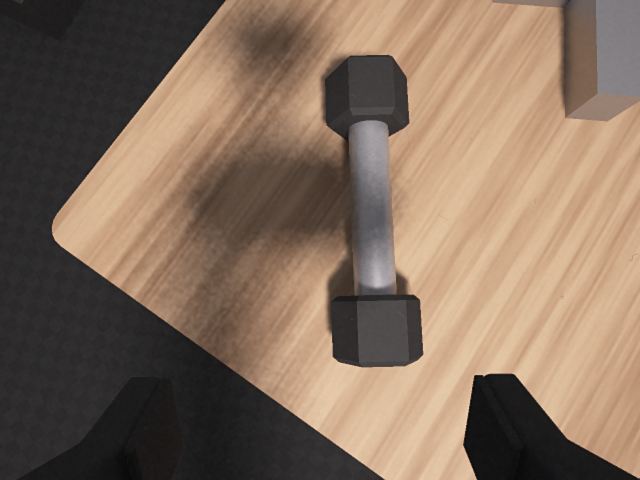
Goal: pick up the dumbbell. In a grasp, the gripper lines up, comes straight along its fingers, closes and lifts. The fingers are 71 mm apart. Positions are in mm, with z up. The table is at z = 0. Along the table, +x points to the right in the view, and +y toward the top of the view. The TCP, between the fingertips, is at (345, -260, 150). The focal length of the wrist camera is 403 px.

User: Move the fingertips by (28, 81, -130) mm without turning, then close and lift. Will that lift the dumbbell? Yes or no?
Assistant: Yes

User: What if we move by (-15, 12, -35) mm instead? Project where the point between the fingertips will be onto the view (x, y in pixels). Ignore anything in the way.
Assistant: (277, 345)

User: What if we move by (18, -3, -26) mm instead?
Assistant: (380, 399)
